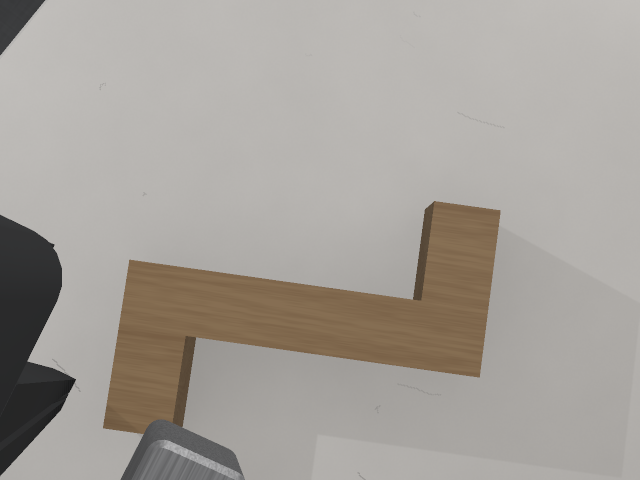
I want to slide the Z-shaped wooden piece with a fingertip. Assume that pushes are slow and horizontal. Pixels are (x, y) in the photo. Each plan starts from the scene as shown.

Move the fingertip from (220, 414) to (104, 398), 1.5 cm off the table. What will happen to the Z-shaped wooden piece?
It slides, and turns clockwise by about 15° (seen from above).

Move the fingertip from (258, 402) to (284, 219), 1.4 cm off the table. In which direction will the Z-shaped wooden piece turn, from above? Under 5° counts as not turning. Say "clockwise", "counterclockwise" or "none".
clockwise

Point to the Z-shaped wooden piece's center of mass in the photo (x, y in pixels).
(304, 317)
